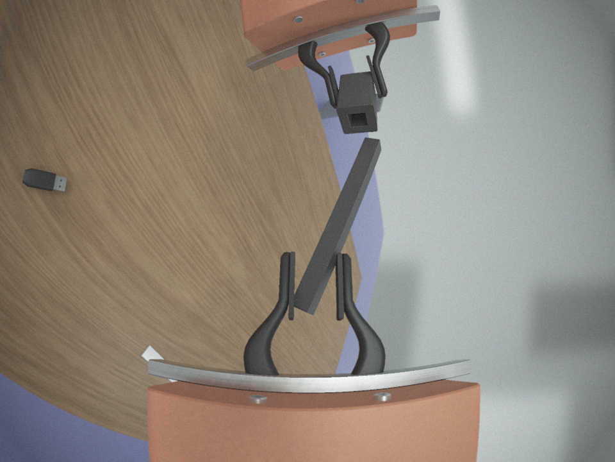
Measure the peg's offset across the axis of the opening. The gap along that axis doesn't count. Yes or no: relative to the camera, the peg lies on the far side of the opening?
Yes
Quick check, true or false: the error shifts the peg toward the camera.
False
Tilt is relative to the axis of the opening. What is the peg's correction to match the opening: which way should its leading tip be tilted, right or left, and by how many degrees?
Left, 17 degrees
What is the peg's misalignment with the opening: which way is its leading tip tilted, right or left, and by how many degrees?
Right, 17 degrees
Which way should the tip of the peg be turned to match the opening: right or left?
Left
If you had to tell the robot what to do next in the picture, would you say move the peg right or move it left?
I'd say move it left.
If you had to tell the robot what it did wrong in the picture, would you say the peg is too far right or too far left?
I'd say it's too far right.
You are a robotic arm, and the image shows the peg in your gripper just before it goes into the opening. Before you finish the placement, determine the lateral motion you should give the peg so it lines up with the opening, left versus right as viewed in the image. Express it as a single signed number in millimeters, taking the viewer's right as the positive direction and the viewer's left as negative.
-7.8 mm
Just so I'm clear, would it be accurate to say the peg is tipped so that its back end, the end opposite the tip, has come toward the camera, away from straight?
No
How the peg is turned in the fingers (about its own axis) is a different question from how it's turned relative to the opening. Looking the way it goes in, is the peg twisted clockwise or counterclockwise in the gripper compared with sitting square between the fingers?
It's twisted counterclockwise in the gripper.
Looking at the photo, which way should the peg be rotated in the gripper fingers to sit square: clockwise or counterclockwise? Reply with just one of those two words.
clockwise
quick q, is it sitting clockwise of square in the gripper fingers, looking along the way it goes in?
no
